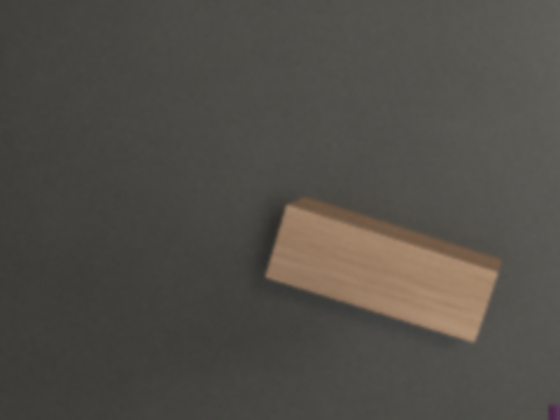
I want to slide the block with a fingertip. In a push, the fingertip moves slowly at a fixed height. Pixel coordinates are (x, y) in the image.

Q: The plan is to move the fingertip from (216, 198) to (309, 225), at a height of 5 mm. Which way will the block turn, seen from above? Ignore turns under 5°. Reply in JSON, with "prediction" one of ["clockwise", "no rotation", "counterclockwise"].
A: {"prediction": "no rotation"}
